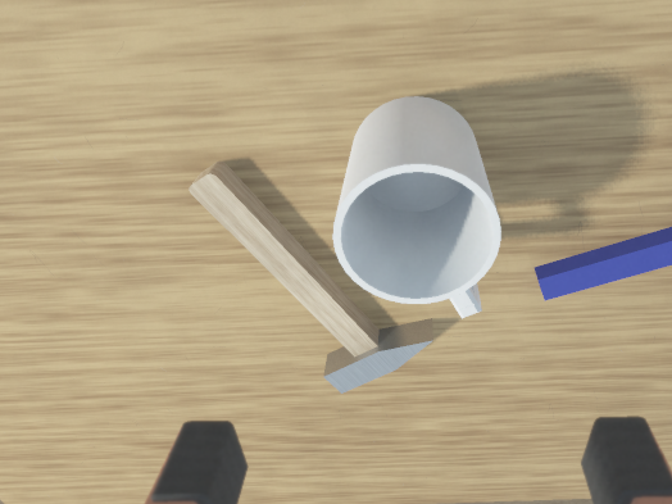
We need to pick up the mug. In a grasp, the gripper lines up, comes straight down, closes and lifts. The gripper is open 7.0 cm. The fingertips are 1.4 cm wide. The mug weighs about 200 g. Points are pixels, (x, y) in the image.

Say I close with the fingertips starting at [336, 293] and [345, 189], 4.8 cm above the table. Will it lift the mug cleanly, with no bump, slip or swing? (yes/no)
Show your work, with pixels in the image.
Way in: a finger hits the mug at [345, 214].
Answer: no
